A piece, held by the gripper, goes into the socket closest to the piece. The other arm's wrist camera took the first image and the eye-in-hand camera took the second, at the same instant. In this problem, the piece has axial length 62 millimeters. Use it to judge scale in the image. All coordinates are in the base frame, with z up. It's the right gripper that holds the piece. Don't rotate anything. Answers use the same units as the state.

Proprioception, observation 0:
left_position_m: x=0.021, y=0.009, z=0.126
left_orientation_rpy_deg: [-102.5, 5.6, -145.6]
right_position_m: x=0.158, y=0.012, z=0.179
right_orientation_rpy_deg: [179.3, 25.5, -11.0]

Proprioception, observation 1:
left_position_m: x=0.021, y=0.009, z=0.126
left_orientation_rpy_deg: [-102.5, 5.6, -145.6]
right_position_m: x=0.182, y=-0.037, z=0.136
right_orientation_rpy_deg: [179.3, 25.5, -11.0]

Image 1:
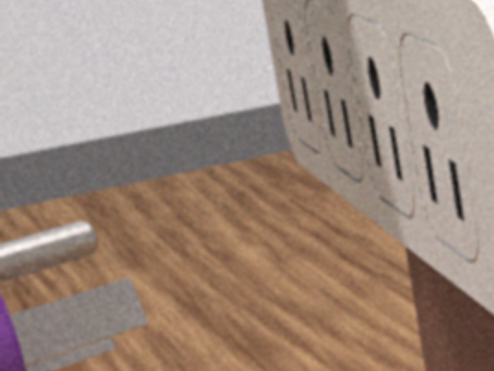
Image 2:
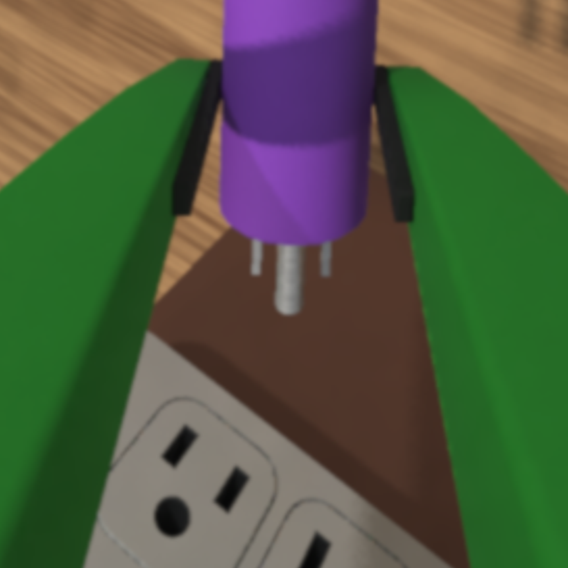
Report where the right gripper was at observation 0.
x=0.158, y=0.012, z=0.179
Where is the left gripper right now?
x=0.021, y=0.009, z=0.126
